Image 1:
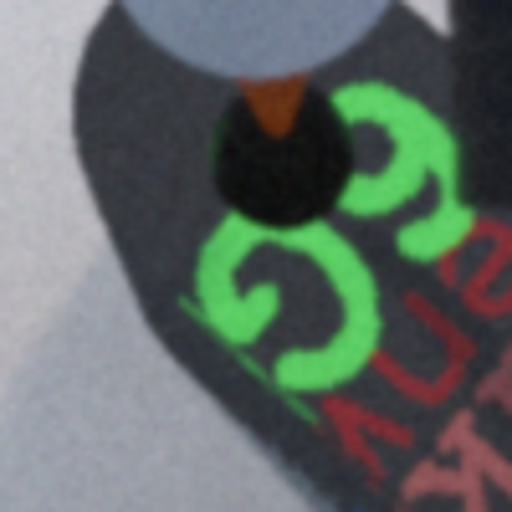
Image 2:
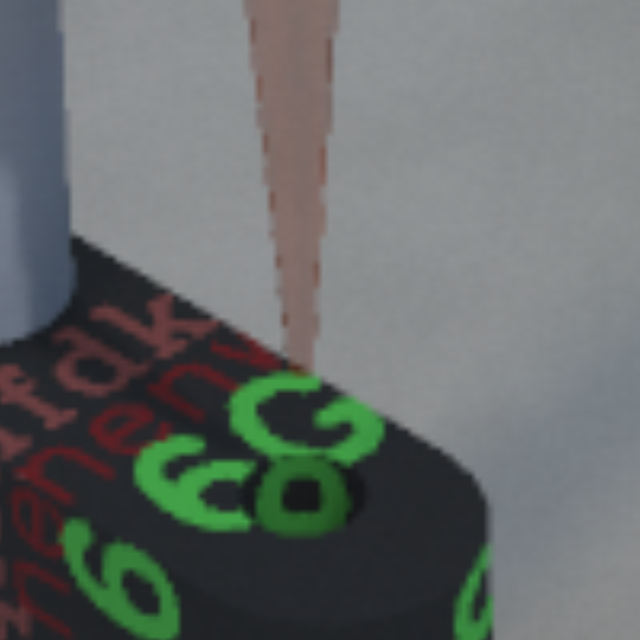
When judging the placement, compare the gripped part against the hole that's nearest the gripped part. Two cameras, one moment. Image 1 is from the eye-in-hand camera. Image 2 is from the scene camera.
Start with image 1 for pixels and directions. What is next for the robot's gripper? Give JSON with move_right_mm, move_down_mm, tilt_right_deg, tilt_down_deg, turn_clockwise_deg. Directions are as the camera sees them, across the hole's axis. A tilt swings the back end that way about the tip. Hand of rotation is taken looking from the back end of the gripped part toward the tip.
{"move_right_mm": 0.1, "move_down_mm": 0.2, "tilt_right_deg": 0, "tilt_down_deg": 0, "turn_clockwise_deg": 0}
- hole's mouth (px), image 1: [282, 155]
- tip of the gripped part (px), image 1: [277, 120]
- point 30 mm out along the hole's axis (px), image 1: [273, 52]
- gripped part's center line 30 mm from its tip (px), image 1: [265, 4]
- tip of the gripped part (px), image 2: [300, 369]
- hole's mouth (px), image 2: [302, 494]
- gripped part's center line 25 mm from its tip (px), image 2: [292, 54]
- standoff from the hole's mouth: 1.03 cm
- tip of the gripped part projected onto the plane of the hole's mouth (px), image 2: [304, 495]
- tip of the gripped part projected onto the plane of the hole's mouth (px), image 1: [280, 152]
